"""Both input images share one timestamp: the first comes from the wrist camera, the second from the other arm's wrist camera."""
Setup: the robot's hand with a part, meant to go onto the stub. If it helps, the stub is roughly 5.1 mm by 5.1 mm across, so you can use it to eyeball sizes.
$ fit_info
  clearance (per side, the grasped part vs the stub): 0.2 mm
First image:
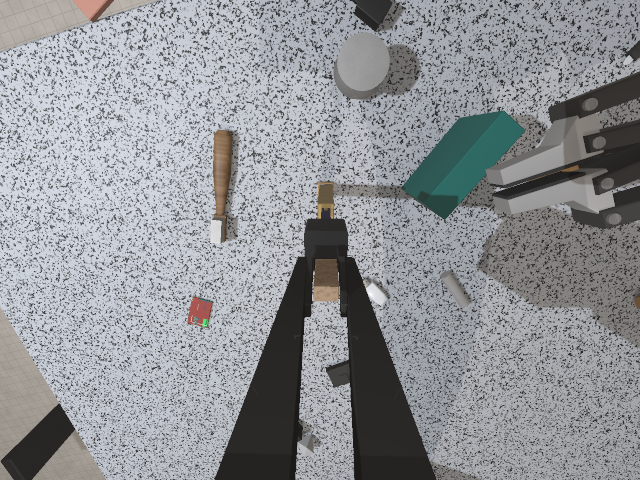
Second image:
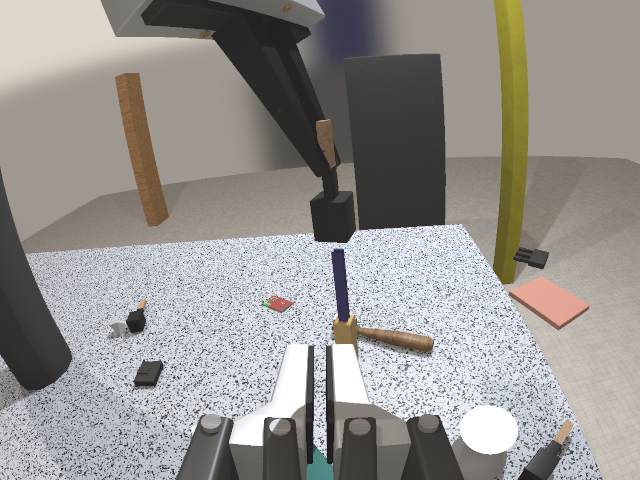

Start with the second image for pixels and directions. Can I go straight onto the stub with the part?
Yes. It's lined up and straight, so guide it straight on.
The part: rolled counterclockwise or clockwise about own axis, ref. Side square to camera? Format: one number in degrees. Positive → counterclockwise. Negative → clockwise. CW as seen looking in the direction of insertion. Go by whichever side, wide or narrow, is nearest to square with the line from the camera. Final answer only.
-21
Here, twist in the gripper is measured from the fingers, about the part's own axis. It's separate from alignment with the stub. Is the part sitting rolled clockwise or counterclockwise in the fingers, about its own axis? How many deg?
0 degrees
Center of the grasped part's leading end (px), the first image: x=325, y=236
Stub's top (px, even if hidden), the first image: x=325, y=231
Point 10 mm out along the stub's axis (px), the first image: x=325, y=237
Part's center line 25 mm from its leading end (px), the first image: x=326, y=256
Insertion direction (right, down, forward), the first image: [0.02, -0.30, 0.95]
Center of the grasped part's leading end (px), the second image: x=335, y=235
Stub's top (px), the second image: x=337, y=250
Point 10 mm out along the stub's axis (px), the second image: x=335, y=232
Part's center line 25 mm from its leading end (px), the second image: x=330, y=186
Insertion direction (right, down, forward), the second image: [0.11, 0.91, 0.41]
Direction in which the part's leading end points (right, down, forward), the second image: [0.11, 0.91, 0.41]
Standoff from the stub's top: 8 mm
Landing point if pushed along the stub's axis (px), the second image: x=337, y=250
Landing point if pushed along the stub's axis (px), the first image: x=325, y=231
